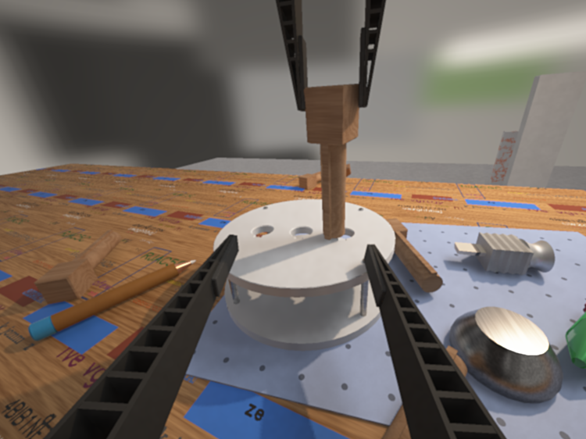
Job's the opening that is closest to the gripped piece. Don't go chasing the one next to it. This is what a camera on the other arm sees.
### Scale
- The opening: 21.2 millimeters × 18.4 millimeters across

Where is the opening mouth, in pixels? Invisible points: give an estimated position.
(342, 232)
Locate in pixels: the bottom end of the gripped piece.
(333, 232)
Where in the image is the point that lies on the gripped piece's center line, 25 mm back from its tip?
(333, 204)
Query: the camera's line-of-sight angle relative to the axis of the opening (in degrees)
62
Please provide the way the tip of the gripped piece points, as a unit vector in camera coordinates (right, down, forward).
[0.06, 0.87, 0.48]
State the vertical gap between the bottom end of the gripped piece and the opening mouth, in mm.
3.5
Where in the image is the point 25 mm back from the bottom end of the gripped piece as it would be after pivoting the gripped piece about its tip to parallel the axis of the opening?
(333, 202)
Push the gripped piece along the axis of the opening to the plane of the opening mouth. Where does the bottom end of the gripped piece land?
(333, 236)
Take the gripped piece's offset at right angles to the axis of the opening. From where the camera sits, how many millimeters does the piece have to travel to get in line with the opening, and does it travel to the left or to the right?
6.8 mm, to the right
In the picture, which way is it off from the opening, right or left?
left
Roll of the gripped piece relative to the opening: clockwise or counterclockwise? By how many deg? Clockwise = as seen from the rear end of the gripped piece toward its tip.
23° clockwise
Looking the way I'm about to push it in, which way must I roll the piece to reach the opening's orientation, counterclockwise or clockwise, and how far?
Counterclockwise, 23°.
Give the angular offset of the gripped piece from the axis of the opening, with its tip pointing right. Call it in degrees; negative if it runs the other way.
0
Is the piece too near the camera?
Yes
